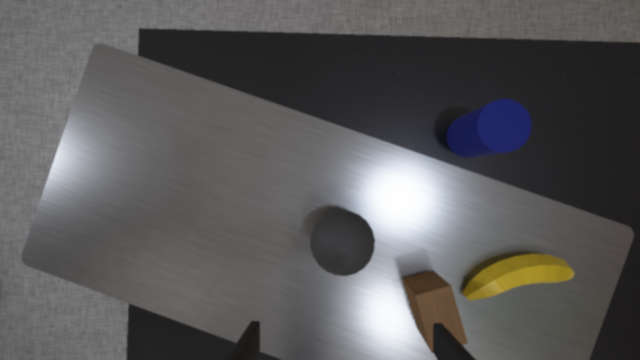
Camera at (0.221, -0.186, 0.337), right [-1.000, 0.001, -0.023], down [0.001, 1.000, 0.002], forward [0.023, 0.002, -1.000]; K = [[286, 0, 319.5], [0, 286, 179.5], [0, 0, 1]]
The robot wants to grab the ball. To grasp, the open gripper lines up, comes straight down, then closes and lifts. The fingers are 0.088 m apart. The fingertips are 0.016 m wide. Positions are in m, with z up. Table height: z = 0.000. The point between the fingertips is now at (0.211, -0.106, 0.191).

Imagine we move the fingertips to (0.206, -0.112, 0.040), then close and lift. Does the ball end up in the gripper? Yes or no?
Yes
